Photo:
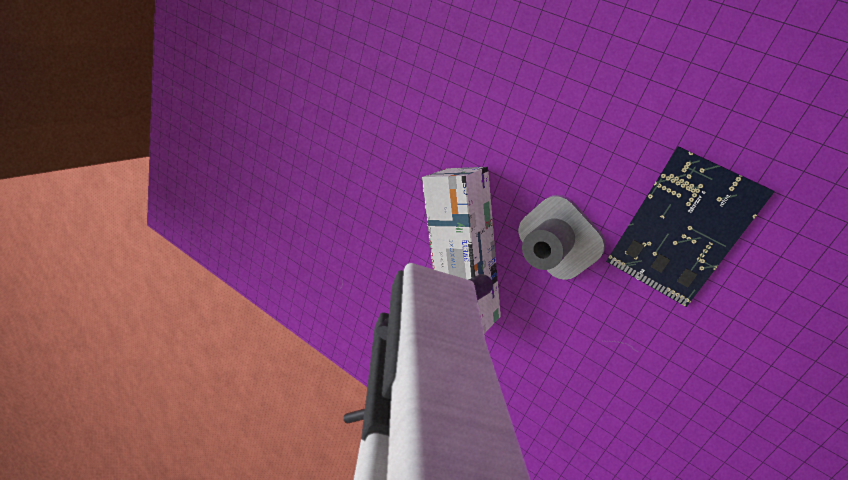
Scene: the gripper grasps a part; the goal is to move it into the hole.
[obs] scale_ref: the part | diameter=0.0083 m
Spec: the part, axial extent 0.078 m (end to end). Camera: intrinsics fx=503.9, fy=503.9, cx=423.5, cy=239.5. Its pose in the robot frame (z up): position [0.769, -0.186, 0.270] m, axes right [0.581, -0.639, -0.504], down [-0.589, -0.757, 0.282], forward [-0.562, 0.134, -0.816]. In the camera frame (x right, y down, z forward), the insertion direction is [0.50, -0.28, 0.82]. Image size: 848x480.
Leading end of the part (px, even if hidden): (483, 284)
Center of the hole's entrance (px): (542, 250)
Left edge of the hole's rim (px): (533, 248)
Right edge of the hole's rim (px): (551, 251)
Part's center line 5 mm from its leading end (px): (479, 286)
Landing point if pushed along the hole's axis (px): (543, 232)
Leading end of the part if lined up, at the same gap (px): (482, 306)
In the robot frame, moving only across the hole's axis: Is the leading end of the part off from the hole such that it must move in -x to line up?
Yes
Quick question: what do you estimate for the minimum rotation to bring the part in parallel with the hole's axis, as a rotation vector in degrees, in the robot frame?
[4, -13, 0]
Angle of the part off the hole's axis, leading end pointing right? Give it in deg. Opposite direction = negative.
-5.5
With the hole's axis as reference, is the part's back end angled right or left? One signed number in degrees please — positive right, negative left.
+5.5
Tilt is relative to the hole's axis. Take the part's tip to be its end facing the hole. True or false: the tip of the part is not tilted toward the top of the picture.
True
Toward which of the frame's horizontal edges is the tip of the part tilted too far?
Toward the bottom edge
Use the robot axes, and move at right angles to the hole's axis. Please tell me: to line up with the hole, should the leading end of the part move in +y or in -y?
-y
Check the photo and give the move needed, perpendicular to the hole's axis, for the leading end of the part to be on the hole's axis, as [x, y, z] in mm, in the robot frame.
[-6.8, -6.6, 0.0]
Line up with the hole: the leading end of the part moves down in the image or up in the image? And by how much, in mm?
Down, 9.5 mm
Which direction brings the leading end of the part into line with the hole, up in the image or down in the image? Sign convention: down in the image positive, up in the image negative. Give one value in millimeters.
+9.5
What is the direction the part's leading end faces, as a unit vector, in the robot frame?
[-0.23, -0.08, -0.97]
